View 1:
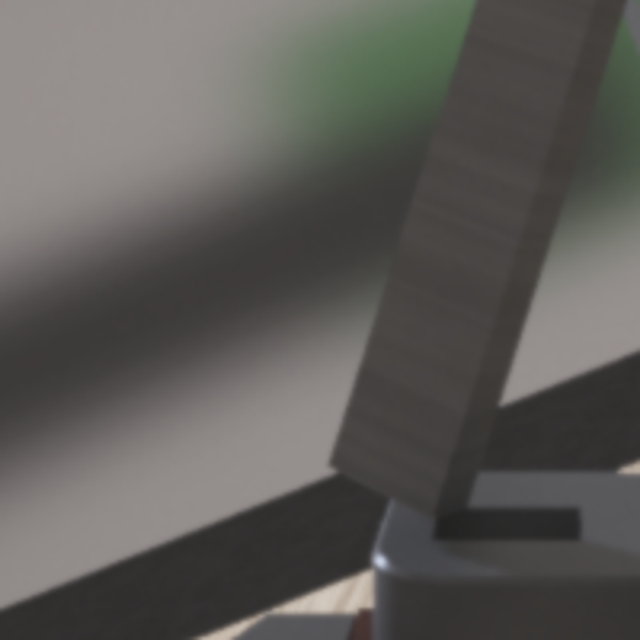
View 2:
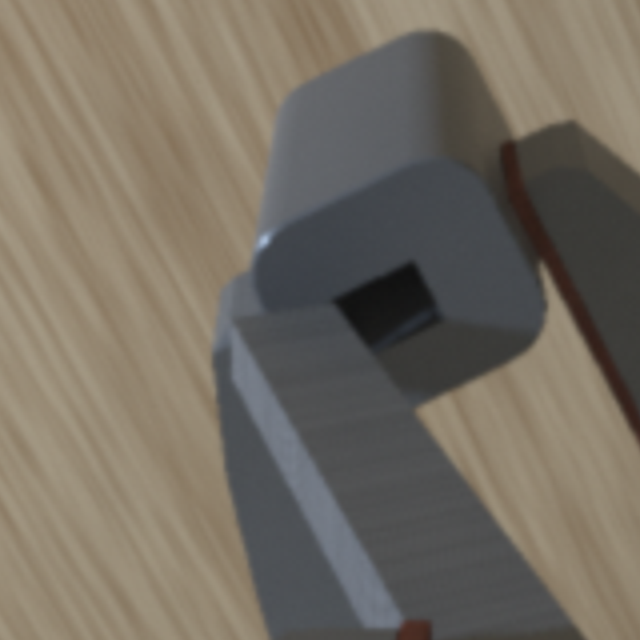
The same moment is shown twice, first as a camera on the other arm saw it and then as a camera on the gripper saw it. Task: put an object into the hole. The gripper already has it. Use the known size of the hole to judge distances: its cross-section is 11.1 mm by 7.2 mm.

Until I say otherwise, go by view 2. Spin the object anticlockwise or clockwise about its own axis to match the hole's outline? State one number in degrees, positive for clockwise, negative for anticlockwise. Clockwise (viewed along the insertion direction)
-25
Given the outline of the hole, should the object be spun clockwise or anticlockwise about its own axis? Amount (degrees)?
Anticlockwise, 25°
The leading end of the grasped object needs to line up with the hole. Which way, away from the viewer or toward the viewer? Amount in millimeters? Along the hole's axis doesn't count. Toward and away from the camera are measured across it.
Toward, 1.9 mm
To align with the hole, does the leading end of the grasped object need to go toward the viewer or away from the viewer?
Toward
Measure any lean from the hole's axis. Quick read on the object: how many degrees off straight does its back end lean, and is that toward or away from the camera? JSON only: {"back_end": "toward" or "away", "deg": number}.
{"back_end": "toward", "deg": 8}
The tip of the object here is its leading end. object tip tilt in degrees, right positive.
-15
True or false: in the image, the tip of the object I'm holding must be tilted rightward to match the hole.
True
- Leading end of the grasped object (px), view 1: (398, 486)
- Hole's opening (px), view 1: (508, 523)
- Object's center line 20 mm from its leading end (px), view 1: (476, 238)
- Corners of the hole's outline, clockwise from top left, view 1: (438, 507), (581, 507), (583, 540), (431, 540)
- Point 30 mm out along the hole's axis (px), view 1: (509, 123)
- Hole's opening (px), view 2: (378, 314)
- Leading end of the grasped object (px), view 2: (282, 340)
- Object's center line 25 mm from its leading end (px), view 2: (350, 446)
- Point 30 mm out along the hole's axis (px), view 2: (376, 495)
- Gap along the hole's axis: 1.9 mm
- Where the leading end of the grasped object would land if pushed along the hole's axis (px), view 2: (284, 330)
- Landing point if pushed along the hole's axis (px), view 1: (397, 510)
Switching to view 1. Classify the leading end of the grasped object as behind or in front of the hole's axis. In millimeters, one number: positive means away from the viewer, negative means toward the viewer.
3.4
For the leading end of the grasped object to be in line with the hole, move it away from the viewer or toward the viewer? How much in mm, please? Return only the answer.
Toward, 3.4 mm
